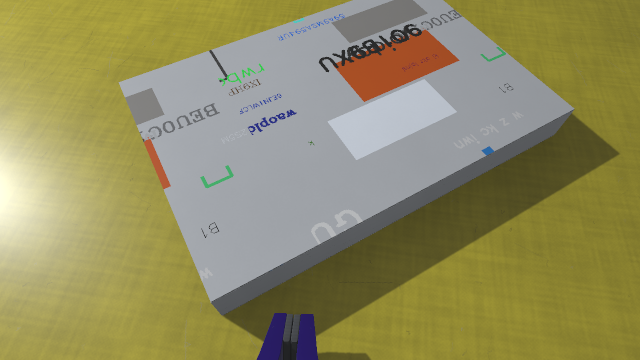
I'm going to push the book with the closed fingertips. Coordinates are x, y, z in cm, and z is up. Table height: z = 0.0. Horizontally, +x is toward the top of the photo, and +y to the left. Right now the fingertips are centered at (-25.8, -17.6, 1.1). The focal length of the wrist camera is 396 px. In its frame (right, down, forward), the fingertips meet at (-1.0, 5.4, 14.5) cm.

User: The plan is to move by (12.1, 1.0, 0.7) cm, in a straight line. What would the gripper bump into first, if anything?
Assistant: The book
